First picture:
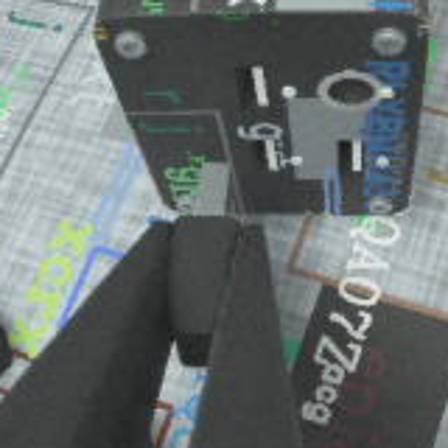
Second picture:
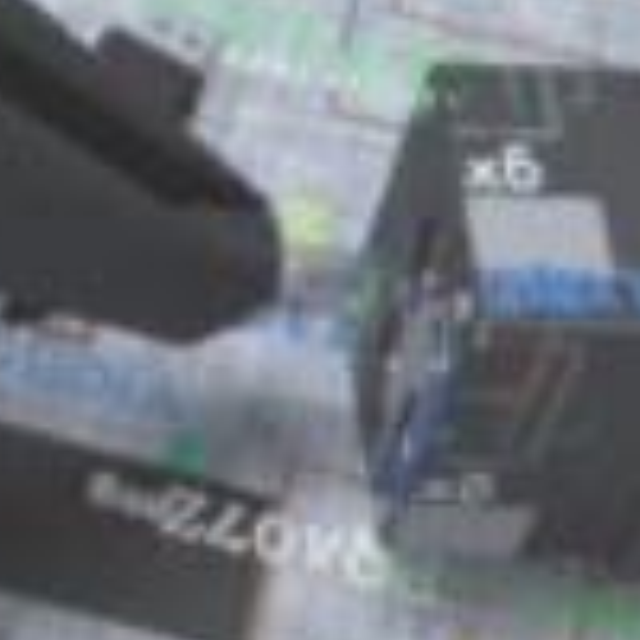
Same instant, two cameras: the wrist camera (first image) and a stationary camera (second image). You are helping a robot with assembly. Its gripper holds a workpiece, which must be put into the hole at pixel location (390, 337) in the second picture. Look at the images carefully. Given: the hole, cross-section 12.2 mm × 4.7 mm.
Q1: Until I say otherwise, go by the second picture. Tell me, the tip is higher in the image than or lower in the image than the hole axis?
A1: Higher
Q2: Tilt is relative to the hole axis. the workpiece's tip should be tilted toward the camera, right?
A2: yes
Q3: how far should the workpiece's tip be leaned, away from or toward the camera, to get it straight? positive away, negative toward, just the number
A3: -7°
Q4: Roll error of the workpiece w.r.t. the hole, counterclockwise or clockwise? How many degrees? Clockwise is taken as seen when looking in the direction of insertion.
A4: 3 degrees clockwise
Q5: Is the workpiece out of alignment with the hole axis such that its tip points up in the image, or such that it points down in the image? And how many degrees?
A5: 6 degrees down
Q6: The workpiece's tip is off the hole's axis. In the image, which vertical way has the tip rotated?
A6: Down
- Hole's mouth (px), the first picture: [266, 159]
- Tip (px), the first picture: [219, 185]
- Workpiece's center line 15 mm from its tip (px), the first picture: [209, 263]
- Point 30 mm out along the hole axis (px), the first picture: [254, 329]
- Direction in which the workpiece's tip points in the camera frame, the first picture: [0.06, -0.86, 0.50]
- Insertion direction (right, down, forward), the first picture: [0.05, -0.93, 0.36]
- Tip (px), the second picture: [341, 284]
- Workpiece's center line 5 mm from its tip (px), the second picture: [307, 279]
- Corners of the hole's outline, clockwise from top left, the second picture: [398, 297], [403, 325], [382, 377], [378, 350]
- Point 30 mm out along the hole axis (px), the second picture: [175, 330]
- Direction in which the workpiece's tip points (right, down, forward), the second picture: [0.98, 0.13, 0.16]
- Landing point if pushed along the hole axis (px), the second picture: [388, 286]
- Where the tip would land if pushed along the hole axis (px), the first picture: [222, 150]
